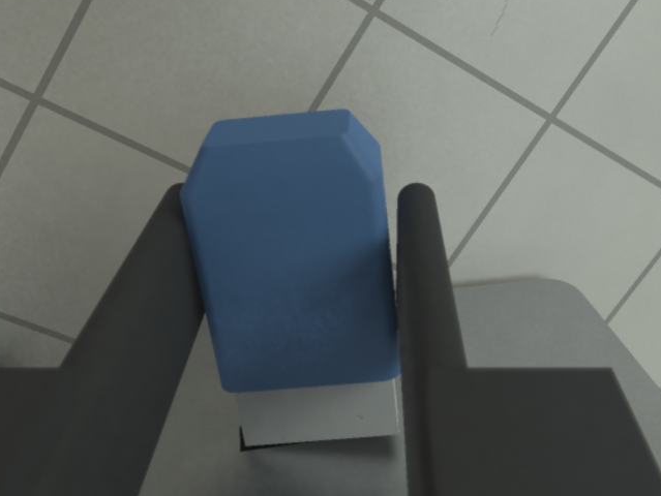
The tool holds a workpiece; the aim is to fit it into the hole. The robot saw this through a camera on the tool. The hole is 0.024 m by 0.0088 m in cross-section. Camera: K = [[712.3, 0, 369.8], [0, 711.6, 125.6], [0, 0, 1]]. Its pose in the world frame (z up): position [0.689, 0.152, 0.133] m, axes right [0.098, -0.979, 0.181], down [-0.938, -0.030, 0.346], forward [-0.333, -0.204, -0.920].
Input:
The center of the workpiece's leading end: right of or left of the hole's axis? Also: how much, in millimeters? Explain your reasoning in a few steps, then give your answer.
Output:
Tip at (323, 420), hole at (314, 420)
Gap along the axis ≈ 1.3 mm
Pushed straight in, it lands at (323, 427)
Its miss has a component of 8.9 px right
Scale that way ≈ 6.23 px/mm
Offset = 8.9 / 6.23 = 1.4 mm
So: 1.4 mm right
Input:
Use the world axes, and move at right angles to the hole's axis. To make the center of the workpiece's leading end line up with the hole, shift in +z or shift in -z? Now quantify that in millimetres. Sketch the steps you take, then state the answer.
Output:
Move right ≈ -1.4 mm, along [0.10, -0.99, 0.09]
Move away from the camera ≈ 1.6 mm, along [0.01, -0.09, -1.00]
z: -1.4 × 0.09 + 1.6 × -1.0 = -1.7 mm
So: 1.7 mm -z
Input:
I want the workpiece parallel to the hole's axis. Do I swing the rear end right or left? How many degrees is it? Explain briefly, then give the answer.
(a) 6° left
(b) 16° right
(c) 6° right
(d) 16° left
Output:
Tip at (323, 420)
50 mm back along its center line: (278, 131)
If it were straight, that would be at (315, 128)
The difference has a component of 36.6 px left
At about 7.47 px/mm, that's 36.6 / 7.47 = 4.9 mm
Its rear end leans asin(4.9 / 50) = 6° that way, so its tip points right
So: c
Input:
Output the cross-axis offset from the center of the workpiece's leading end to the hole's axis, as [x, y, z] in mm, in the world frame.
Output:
[-0.1, 1.3, -1.7]
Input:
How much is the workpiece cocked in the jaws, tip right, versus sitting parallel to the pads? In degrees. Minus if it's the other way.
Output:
6
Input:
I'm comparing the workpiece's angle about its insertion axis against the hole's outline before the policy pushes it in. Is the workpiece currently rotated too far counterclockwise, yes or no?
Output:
No.
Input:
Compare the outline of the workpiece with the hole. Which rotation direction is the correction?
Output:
Counterclockwise
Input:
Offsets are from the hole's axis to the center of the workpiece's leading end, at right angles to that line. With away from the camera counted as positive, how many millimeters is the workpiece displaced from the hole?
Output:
-1.6 mm
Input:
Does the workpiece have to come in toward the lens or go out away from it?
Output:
out
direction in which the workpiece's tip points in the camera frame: [0.10, 0.93, 0.36]
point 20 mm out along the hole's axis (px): (311, 317)
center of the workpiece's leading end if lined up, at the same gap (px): (314, 414)
